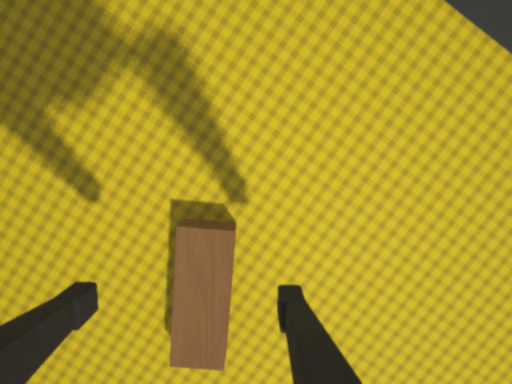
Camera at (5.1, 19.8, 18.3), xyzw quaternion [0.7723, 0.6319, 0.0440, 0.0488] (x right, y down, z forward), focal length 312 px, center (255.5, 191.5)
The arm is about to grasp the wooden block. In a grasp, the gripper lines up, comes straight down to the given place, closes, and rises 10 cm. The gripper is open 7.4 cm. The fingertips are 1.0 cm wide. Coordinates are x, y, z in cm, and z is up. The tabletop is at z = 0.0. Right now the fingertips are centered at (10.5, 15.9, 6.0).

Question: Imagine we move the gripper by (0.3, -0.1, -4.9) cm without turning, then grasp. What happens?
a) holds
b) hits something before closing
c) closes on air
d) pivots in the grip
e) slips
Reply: a

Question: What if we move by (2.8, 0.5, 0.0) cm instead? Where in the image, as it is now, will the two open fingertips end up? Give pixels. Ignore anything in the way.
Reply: (127, 356) and (301, 358)
